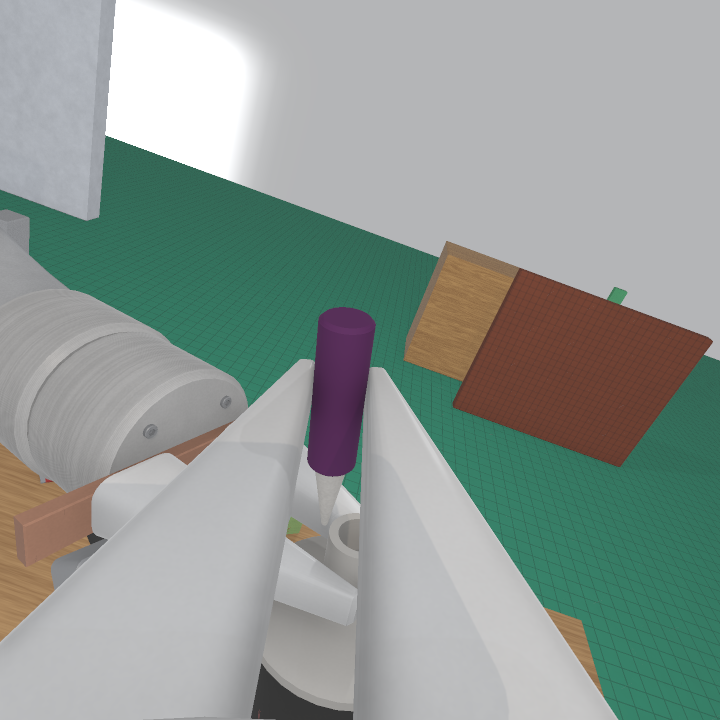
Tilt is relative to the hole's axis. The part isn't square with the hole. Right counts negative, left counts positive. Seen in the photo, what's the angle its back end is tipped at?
2°
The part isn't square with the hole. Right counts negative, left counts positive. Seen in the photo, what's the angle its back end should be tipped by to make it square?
-2°
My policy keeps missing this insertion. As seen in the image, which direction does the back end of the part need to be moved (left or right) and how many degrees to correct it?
Right, 2 degrees
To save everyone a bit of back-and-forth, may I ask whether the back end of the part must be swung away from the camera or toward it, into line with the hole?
Away
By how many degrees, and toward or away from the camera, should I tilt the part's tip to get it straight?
9 degrees, toward the camera.
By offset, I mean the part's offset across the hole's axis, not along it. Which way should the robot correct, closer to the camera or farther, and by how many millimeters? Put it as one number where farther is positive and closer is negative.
+7.8 mm
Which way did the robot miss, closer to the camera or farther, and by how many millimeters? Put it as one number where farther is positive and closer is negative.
-7.8 mm
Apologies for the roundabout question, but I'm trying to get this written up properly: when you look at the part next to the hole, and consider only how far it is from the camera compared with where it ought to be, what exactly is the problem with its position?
It's too close to the camera
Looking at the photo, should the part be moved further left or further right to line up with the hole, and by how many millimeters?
Further right, 11.4 mm
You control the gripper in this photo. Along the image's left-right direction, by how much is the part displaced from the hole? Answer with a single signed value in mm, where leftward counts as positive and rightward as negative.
+11.4 mm
